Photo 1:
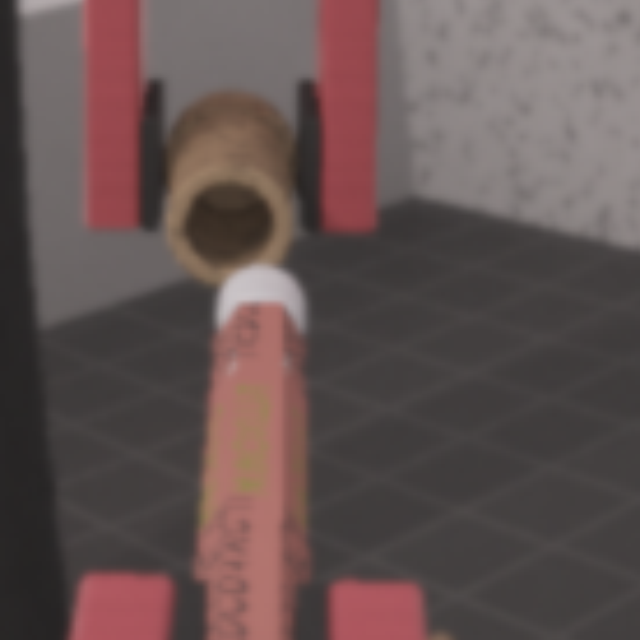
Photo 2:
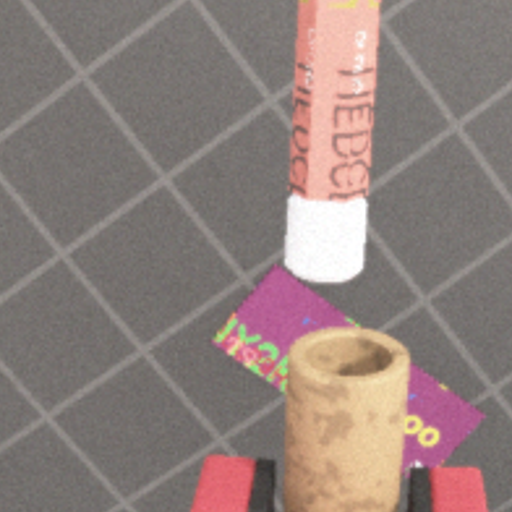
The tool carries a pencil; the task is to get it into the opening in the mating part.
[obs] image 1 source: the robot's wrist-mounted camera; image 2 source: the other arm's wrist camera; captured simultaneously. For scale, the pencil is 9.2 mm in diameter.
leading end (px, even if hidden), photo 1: [261, 302]
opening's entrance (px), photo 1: [230, 227]
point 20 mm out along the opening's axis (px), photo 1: [229, 271]
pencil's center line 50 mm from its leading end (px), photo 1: [254, 503]
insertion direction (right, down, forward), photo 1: [0.03, -0.05, 1.00]
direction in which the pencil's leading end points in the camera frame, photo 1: [0.05, -0.15, 0.99]
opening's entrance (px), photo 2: [348, 353]
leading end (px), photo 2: [323, 272]
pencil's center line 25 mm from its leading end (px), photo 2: [335, 67]
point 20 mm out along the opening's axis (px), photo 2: [356, 194]
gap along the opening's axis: 7 mm
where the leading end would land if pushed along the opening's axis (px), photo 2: [321, 325]
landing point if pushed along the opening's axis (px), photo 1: [260, 285]

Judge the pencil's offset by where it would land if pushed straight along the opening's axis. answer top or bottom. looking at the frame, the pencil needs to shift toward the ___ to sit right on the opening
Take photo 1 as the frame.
top

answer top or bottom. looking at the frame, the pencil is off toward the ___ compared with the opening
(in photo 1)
bottom

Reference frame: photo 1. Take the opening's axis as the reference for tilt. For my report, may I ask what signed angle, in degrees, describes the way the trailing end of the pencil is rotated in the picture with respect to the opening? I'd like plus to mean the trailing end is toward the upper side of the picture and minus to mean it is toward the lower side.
-6°

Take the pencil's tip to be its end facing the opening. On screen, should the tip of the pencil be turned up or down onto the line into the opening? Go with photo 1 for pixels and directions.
down

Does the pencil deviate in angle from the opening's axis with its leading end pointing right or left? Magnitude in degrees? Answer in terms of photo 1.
right, 1°

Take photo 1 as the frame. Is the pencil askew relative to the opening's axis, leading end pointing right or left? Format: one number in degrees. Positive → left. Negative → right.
-1

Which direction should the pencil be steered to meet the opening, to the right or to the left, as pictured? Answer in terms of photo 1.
It should be steered to the left.

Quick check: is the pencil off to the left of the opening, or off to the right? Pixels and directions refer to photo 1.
It's off to the right.
